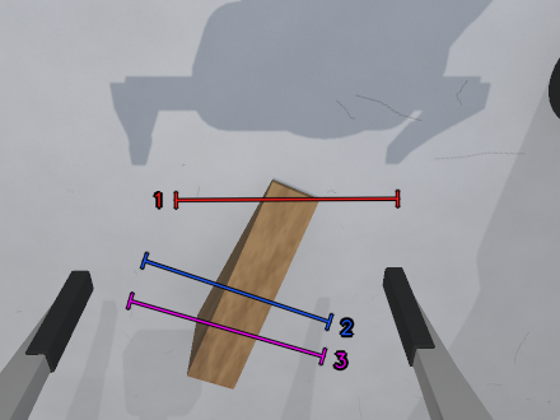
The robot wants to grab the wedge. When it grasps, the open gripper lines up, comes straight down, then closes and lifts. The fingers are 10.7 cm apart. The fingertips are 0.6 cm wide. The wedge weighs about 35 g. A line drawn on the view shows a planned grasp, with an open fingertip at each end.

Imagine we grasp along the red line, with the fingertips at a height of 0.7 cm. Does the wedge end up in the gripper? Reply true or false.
false
